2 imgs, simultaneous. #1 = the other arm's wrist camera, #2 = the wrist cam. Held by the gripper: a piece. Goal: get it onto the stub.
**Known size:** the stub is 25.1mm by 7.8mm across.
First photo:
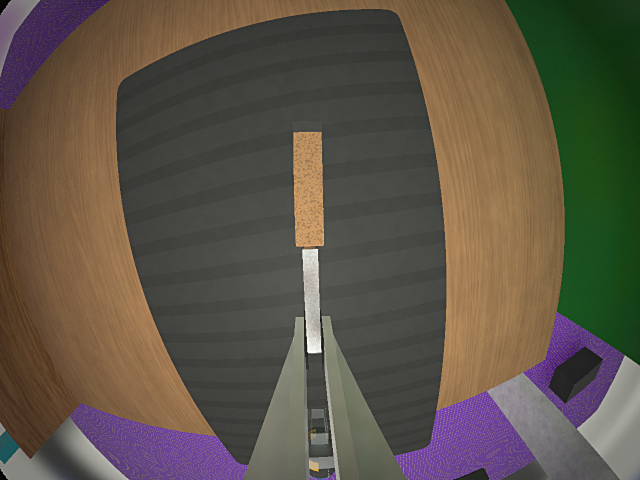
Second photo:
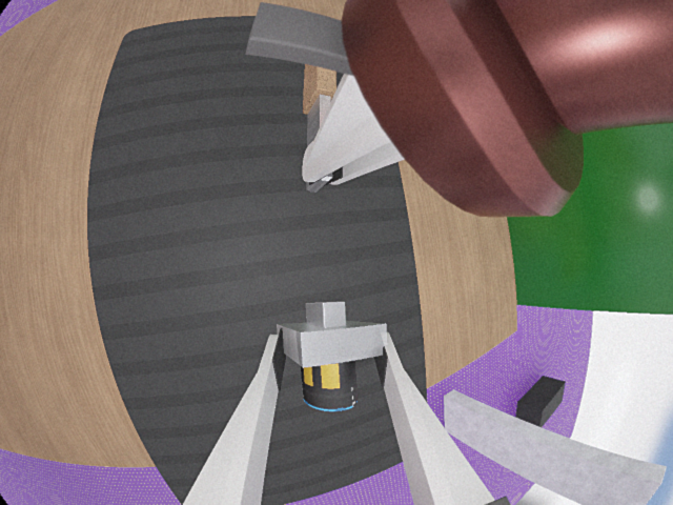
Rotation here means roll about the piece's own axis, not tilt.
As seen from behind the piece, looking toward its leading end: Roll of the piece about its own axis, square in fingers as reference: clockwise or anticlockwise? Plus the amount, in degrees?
clockwise, 22.0°

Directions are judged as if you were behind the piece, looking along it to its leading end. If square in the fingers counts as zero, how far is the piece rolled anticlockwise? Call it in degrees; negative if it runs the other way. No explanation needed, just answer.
-22.0

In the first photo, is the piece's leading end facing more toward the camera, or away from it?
toward

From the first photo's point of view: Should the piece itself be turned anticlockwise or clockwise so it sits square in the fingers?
clockwise
